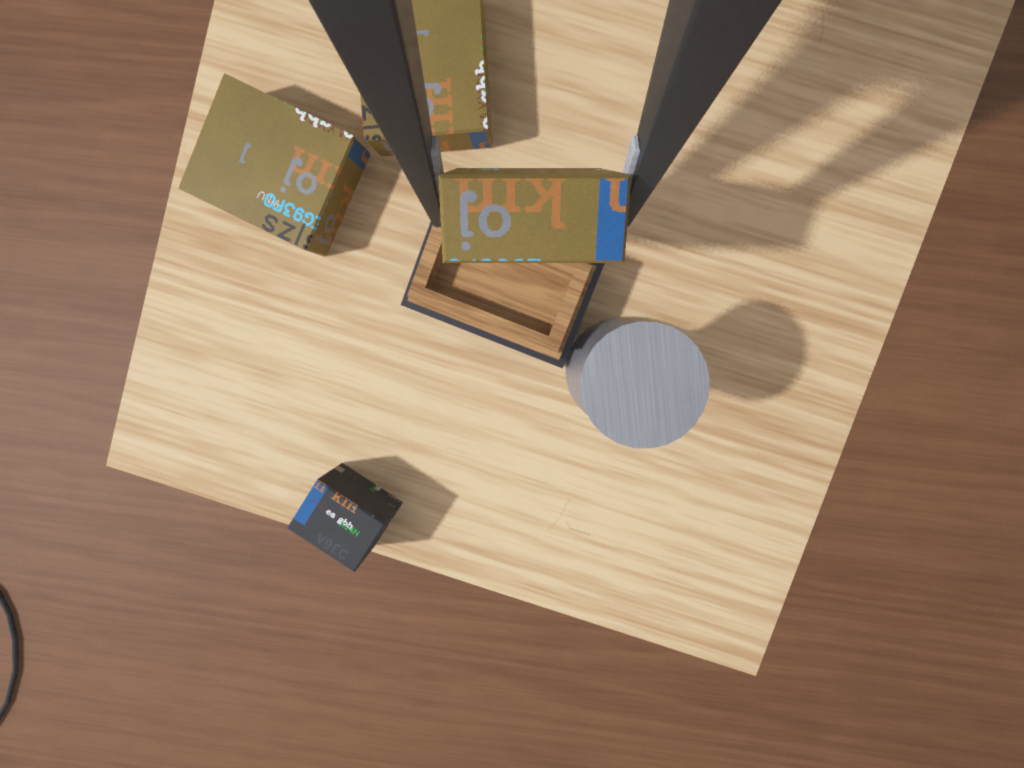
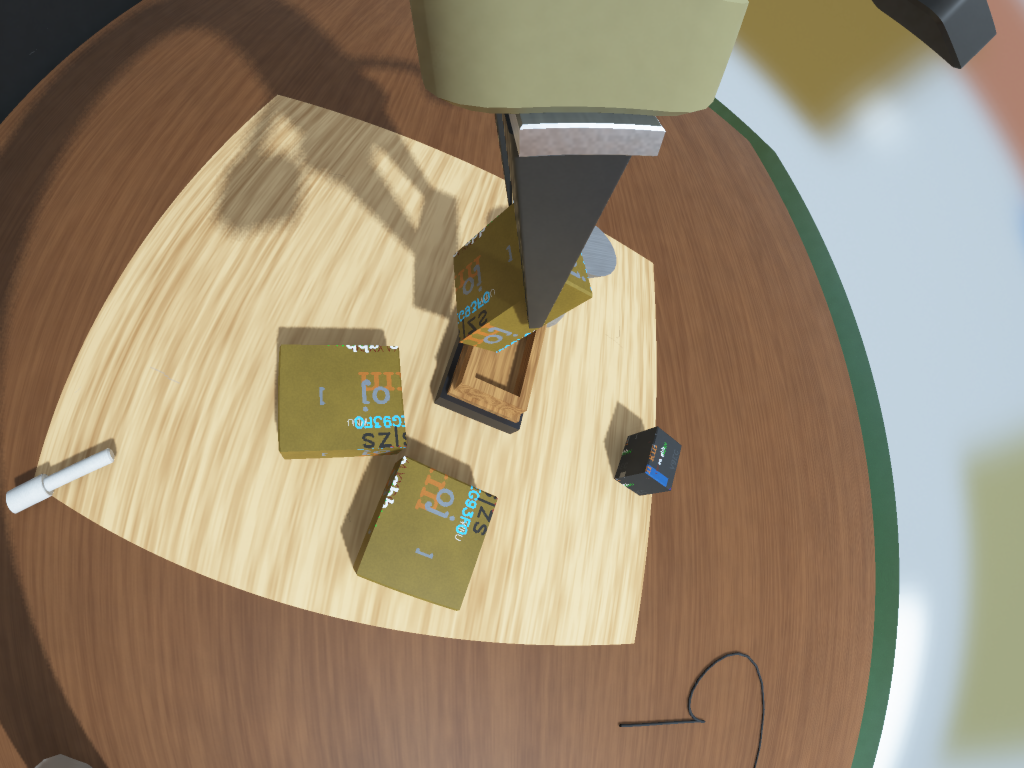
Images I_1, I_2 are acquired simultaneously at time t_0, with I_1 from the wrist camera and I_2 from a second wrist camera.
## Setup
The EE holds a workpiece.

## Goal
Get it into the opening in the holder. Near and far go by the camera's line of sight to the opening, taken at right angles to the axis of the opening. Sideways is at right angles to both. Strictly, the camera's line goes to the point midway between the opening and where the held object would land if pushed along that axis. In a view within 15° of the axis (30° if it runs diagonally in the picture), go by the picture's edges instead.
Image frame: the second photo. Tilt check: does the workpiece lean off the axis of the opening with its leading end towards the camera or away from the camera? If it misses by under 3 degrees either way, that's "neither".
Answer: Towards
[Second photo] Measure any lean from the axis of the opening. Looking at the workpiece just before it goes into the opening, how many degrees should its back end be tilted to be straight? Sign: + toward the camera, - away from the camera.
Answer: +14°
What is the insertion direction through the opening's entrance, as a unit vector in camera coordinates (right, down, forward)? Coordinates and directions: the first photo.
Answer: [0.06, -0.10, 0.99]
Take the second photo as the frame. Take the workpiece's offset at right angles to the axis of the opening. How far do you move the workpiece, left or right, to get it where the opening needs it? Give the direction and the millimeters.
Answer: 26 mm right
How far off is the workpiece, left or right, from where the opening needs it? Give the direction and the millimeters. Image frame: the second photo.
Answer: 26 mm left
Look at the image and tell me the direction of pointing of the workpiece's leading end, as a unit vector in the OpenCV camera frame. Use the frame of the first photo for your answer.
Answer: [0.00, -0.38, 0.92]
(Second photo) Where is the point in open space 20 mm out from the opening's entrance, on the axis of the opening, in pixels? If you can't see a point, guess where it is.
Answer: (528, 327)
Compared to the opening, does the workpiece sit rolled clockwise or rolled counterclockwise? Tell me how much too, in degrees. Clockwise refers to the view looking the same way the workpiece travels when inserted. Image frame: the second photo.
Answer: Counterclockwise, 21 degrees
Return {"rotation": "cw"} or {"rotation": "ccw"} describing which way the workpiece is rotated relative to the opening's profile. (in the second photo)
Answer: {"rotation": "ccw"}
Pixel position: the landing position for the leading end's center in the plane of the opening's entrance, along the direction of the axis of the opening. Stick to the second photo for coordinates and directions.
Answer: (461, 318)
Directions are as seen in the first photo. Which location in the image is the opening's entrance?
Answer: (498, 281)
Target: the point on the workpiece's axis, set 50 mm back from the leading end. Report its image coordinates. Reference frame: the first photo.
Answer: (533, 218)
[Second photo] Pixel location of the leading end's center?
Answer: (473, 303)
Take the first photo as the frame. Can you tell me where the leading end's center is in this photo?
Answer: (528, 201)
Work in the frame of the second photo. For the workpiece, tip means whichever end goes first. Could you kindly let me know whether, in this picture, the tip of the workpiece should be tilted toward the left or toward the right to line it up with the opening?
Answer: The tip should be tilted toward the right.
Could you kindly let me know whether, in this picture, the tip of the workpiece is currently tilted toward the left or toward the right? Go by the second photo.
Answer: The tip is tilted toward the left.
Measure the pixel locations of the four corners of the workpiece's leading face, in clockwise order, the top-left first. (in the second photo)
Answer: (453, 258), (485, 271), (494, 351), (459, 341)
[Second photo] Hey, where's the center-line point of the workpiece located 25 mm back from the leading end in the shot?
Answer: (510, 275)
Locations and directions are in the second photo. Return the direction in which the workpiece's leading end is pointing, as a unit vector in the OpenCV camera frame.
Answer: [-0.68, 0.34, 0.65]
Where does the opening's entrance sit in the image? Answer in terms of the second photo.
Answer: (509, 344)
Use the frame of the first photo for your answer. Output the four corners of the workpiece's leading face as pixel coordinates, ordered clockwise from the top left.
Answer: (460, 170), (596, 170), (593, 231), (462, 231)
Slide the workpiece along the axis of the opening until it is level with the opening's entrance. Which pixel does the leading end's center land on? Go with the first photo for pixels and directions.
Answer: (529, 211)
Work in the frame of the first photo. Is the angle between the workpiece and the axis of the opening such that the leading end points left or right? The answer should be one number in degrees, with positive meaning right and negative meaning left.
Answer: -3
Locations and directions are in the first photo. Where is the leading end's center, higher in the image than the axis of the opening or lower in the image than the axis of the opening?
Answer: Higher
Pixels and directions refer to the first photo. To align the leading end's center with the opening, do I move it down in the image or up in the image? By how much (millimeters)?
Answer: Down, 25 mm
